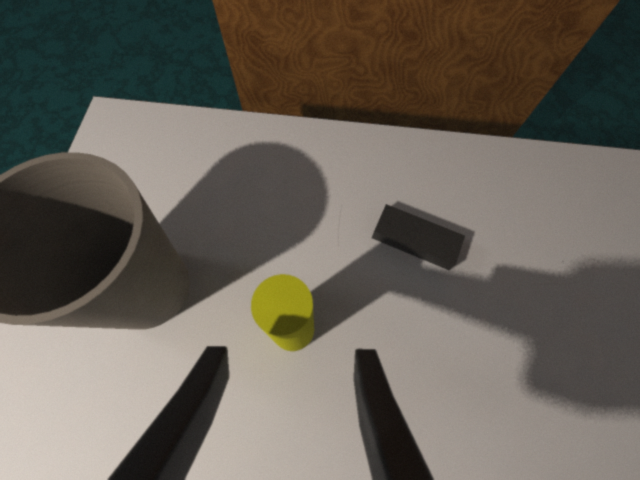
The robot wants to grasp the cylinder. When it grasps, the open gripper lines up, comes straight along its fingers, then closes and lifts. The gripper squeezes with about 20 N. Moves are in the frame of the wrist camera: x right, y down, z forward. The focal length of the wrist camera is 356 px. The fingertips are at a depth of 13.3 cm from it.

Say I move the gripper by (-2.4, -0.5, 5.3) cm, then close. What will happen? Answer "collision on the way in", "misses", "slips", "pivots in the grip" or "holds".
collision on the way in

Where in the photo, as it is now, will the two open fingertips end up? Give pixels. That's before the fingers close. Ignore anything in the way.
(209, 317) and (298, 319)
